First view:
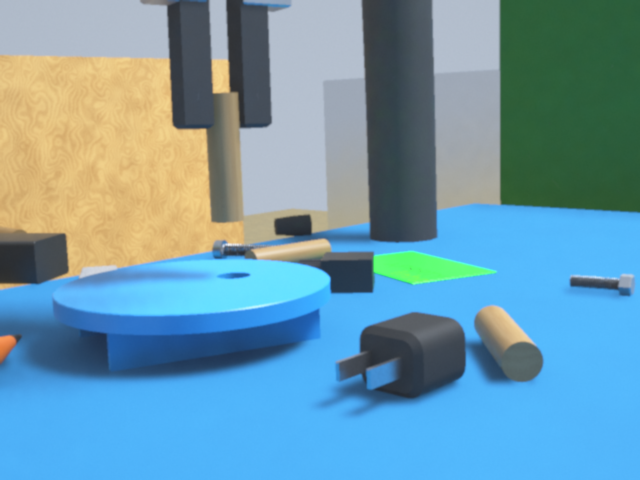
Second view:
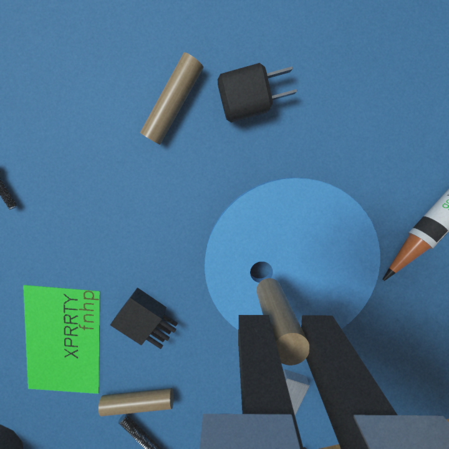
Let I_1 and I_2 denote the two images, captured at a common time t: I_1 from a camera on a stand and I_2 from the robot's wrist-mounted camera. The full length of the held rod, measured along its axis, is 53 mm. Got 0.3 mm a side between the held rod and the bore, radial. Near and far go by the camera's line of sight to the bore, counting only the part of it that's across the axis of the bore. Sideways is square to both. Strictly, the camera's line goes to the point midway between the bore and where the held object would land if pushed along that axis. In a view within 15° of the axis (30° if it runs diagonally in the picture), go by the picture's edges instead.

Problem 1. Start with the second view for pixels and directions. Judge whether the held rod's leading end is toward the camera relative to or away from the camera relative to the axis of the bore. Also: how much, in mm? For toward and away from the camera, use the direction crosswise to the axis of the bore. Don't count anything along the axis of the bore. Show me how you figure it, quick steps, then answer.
The second view: leading end at (268, 289), bore at (261, 272)
The first view: leading end at (227, 220), bore at (233, 275)
Let g be the gap along the axis, d the offset away from the second view's camera, and s the offset to the right in the second view
s ≈ 0.4 mm
In the second view it looks 10.5 mm out along the axis: 0.38 g + 0.92 d = 10.5
In the first view it looks 23.3 mm out along the axis: 0.98 g + 0.13 d - 0.13 s = 23.3
Solving: g = 23.6 mm, d = 1.7 mm
Answer: 1.7 mm away
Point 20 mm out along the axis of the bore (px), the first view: (231, 229)
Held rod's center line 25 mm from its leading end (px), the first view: (224, 161)
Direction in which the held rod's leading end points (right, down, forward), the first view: [0.04, 0.99, 0.15]
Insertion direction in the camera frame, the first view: [0.03, 0.99, 0.15]
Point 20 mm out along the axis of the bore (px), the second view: (266, 285)
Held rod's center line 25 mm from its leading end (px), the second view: (277, 312)
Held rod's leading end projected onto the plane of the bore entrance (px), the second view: (262, 274)
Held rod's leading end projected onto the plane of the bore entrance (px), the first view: (230, 275)

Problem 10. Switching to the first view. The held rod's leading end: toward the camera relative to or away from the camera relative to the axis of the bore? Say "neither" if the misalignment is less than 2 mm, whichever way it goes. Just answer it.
neither
